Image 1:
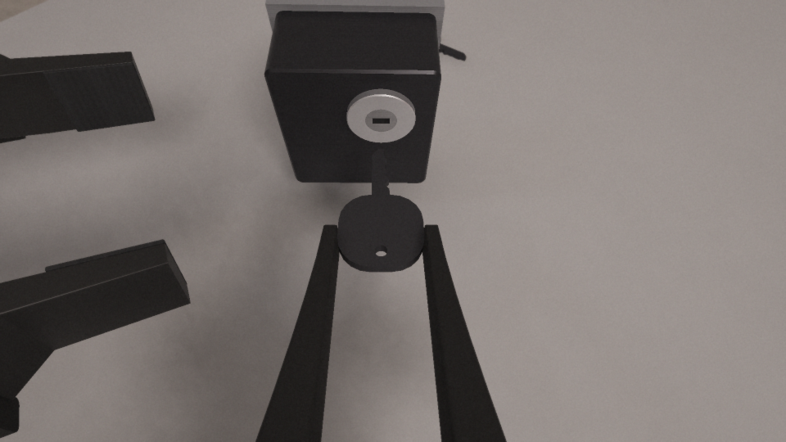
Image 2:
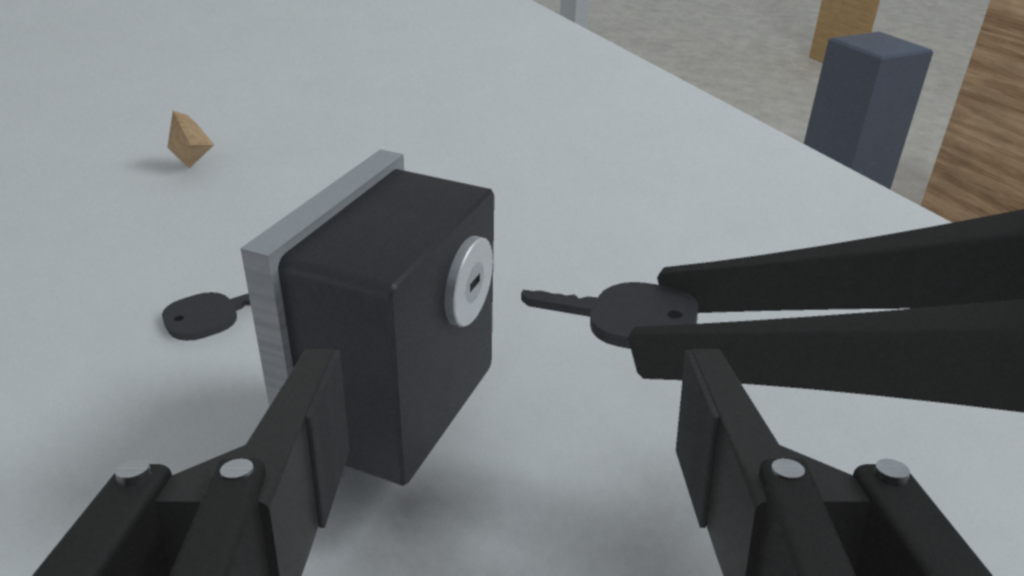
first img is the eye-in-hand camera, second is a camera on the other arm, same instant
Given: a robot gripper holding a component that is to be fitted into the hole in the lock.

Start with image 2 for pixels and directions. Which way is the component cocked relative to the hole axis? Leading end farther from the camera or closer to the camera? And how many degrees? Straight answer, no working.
3° farther
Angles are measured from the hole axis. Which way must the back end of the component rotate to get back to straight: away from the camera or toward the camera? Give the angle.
Away from the camera, 3°
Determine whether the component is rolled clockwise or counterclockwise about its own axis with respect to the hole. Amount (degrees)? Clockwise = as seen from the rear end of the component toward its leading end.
0°
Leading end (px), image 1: (380, 151)
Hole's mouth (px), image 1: (381, 120)
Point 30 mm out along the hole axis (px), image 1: (380, 184)
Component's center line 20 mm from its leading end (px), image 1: (381, 193)
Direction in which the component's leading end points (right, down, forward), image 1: [-0.02, -0.82, 0.57]
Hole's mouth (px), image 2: (474, 282)
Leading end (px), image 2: (522, 295)
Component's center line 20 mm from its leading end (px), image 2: (588, 306)
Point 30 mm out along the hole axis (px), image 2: (571, 307)
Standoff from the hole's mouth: 15.0 mm
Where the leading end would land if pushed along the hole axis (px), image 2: (474, 283)
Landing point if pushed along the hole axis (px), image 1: (381, 121)
